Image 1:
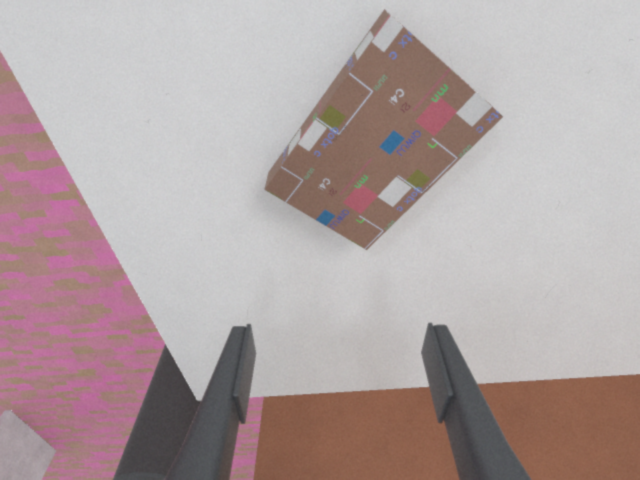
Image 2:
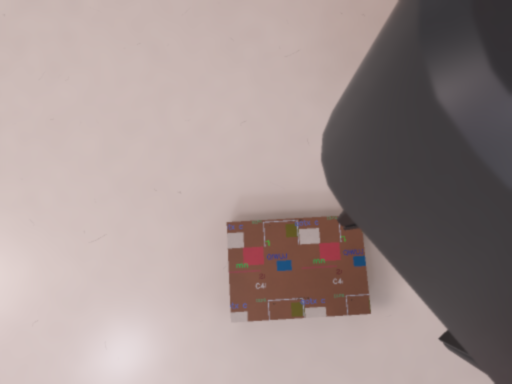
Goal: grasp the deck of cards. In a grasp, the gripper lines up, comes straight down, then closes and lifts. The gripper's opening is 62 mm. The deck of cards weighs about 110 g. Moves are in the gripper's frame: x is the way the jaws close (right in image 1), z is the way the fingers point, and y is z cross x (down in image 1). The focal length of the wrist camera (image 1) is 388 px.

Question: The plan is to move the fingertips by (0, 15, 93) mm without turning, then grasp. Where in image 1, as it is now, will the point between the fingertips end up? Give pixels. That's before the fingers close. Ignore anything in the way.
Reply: (332, 223)

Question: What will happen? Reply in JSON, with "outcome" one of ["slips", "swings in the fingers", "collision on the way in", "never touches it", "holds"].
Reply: {"outcome": "collision on the way in"}

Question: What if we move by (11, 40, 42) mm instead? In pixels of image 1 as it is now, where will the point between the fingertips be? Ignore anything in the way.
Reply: (355, 322)

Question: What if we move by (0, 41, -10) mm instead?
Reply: (337, 421)

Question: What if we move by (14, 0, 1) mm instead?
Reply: (377, 336)

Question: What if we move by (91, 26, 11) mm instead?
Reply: (550, 354)

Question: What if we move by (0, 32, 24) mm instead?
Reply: (335, 340)

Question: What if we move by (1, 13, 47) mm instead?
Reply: (336, 276)

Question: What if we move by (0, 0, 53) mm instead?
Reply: (334, 247)
